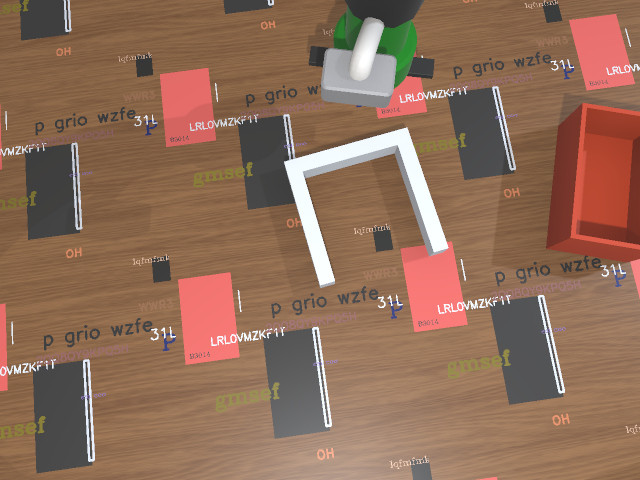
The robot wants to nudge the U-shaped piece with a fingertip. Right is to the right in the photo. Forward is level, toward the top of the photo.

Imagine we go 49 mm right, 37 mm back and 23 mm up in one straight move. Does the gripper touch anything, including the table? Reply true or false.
false
